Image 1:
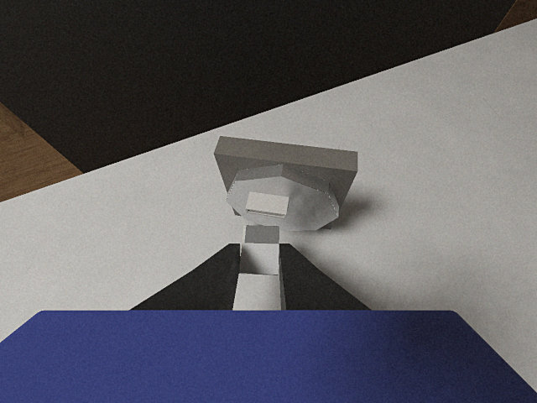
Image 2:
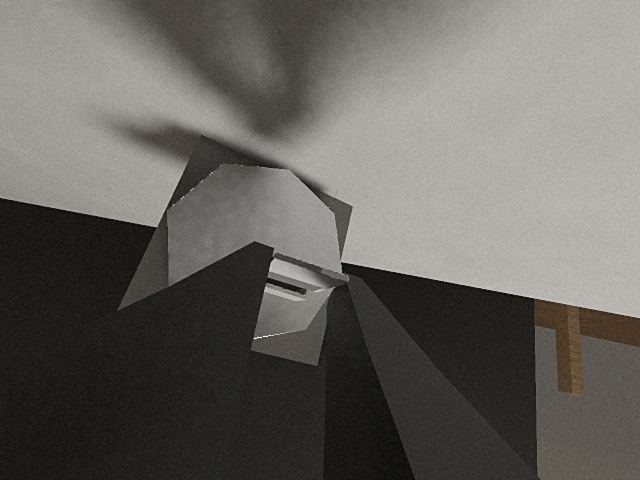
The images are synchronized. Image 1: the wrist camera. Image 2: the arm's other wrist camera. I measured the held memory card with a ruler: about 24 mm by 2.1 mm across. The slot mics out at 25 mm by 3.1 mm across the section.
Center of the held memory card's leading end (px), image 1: (261, 226)
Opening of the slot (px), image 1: (265, 213)
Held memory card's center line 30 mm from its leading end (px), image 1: (258, 270)
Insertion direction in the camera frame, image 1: [0.18, -0.86, 0.48]
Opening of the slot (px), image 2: (279, 282)
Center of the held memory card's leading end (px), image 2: (289, 281)
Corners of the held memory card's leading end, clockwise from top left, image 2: (261, 269), (317, 287), (316, 292), (259, 274)
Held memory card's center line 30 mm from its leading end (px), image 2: (311, 268)
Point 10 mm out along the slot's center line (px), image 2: (287, 280)
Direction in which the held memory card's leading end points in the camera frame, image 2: [-0.32, 0.26, 0.91]
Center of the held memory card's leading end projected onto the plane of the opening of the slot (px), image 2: (281, 283)
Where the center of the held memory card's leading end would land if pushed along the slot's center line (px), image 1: (264, 213)
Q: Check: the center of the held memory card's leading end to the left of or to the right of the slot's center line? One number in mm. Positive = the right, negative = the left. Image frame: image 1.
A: -1.0
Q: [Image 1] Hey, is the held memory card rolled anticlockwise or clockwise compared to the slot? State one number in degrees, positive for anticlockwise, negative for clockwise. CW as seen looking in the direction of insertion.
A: 0.0
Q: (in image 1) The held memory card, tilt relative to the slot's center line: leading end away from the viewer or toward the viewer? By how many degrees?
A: Away, 1.4°
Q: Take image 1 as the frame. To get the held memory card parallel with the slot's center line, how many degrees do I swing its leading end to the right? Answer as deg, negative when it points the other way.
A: 7.5
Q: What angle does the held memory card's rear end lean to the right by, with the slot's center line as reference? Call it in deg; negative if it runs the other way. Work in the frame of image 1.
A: 7.5
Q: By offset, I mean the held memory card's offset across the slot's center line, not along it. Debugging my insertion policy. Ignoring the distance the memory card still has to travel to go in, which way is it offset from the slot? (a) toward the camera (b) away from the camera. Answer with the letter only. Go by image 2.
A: b
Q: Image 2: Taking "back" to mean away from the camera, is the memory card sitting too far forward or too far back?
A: too far back
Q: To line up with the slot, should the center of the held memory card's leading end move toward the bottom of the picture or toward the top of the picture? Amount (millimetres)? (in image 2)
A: Up, 0.6 mm
